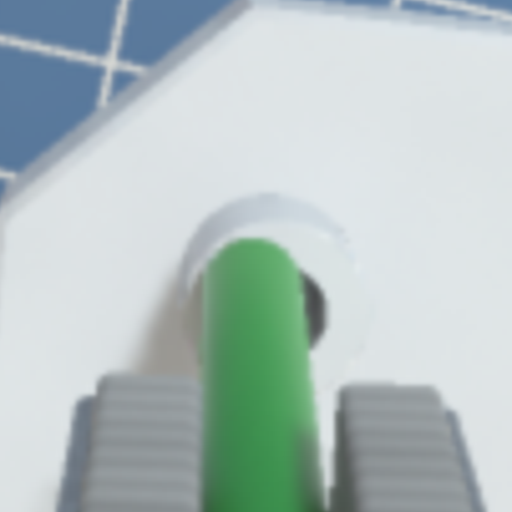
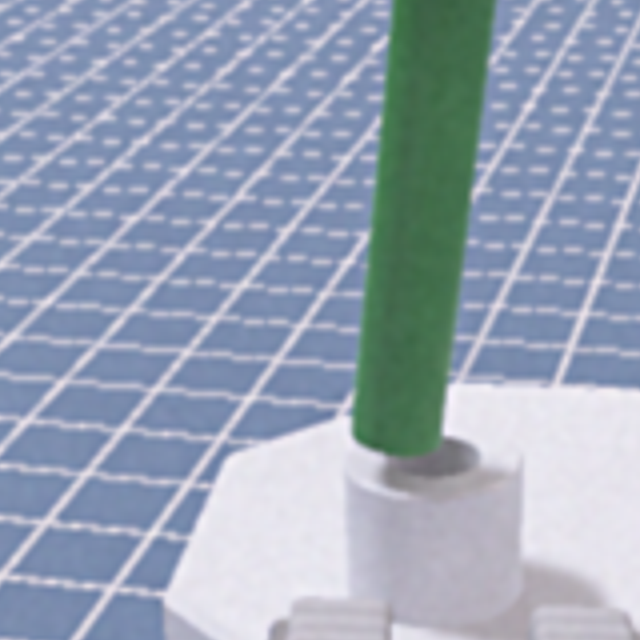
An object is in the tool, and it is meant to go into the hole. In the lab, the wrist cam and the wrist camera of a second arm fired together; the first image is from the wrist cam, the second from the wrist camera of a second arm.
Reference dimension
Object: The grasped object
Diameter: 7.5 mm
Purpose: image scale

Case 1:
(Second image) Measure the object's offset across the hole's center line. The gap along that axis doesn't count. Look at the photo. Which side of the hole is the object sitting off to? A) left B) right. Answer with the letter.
A

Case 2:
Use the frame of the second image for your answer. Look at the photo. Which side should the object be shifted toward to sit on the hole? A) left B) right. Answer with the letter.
B
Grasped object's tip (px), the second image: (396, 434)
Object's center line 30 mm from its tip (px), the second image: (437, 70)
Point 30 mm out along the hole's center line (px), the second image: (433, 95)

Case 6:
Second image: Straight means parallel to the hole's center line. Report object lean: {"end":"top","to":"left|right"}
{"end":"top","to":"right"}
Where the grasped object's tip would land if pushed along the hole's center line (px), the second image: (396, 467)
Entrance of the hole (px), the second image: (433, 455)
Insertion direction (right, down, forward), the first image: [-0.07, -0.22, 0.97]
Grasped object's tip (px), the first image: (252, 284)
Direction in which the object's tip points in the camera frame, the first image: [-0.03, -0.32, 0.95]
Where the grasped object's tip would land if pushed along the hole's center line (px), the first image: (250, 276)
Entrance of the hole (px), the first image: (277, 314)
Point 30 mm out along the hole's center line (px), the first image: (308, 423)

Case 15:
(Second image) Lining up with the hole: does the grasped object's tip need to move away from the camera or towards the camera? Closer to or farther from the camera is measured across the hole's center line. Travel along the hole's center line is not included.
Away

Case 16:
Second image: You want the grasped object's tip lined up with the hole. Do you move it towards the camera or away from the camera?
Away

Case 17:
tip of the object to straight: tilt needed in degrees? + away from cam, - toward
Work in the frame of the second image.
-2°

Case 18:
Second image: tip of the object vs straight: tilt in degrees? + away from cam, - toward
+2°
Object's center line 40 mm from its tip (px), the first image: (262, 507)

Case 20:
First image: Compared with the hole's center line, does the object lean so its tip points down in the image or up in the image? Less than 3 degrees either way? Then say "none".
Up
